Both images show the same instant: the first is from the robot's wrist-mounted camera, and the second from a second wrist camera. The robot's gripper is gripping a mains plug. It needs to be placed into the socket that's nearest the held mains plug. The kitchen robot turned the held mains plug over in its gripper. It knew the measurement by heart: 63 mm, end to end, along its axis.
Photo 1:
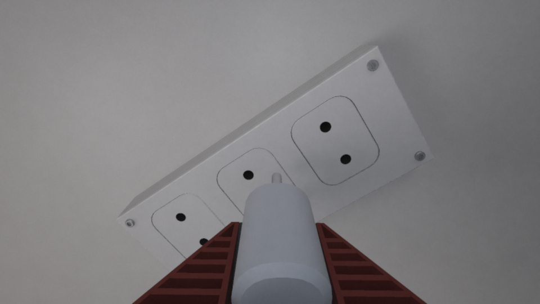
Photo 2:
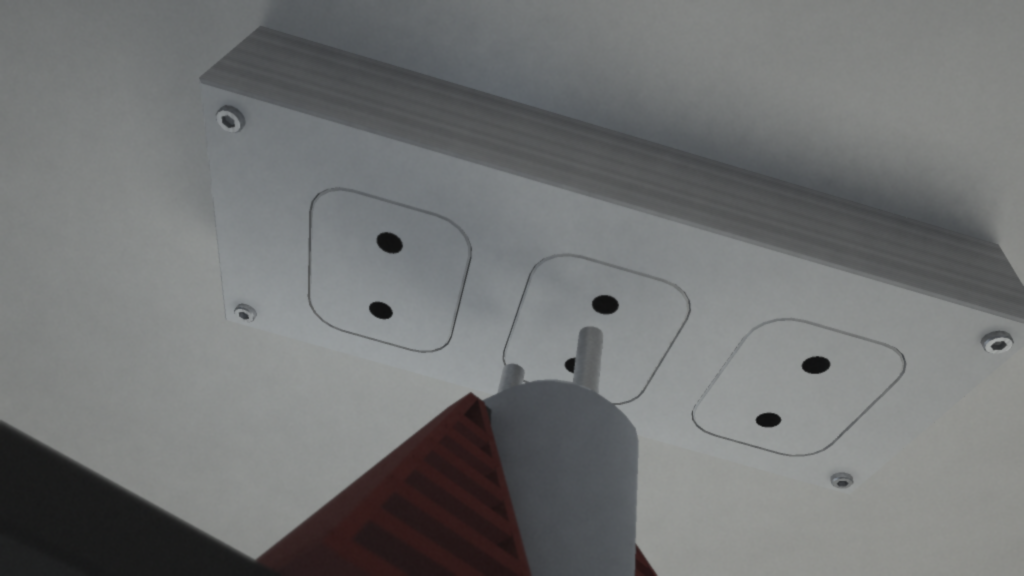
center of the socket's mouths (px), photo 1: (259, 189)
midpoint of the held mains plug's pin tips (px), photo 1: (276, 195)
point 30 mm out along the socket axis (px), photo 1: (257, 226)
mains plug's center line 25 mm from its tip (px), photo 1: (277, 228)
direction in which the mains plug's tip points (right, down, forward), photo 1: [0.00, -0.37, 0.93]
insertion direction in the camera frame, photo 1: [0.00, -0.37, 0.93]
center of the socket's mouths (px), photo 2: (590, 336)
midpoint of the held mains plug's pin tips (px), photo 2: (551, 351)
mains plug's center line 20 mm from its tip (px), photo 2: (536, 440)
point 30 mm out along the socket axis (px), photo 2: (576, 464)
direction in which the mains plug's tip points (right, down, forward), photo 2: [0.16, -0.66, 0.73]
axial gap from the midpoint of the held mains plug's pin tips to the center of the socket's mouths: 9.2 mm
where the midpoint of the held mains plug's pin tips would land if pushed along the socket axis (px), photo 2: (556, 317)
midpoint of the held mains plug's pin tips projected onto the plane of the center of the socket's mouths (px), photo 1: (275, 185)
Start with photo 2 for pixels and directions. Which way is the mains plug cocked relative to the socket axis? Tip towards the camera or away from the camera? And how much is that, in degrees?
0°
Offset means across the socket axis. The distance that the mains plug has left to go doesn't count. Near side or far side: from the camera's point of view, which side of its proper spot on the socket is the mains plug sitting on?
Near side
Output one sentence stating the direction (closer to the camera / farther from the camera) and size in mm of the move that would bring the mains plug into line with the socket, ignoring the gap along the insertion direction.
Move it 4.0 mm farther from the camera.
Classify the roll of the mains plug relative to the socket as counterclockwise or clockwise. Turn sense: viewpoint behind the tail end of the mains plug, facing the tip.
clockwise
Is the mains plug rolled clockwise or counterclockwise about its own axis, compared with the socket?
clockwise
